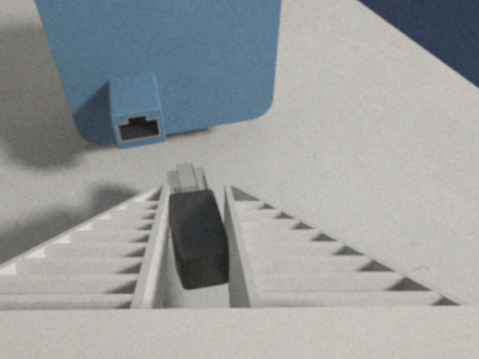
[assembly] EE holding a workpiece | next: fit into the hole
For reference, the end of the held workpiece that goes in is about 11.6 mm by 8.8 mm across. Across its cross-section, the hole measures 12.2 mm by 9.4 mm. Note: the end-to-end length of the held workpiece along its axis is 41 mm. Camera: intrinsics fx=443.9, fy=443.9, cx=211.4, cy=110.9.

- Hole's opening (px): (139, 130)
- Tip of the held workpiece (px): (185, 177)
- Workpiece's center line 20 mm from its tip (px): (193, 217)
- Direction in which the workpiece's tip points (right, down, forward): [-0.18, -0.43, 0.89]
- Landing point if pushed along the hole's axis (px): (180, 156)

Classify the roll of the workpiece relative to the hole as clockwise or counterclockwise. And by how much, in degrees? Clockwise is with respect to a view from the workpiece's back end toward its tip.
3° clockwise

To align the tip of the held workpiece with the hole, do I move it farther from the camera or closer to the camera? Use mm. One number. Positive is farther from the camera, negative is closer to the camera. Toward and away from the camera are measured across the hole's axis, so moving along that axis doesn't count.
-15.5

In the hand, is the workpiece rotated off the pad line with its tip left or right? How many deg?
9° left

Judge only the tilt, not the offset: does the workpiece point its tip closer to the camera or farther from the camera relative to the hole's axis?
Farther

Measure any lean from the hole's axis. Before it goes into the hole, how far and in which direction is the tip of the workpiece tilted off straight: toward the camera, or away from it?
16° away from the camera
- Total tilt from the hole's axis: 16°
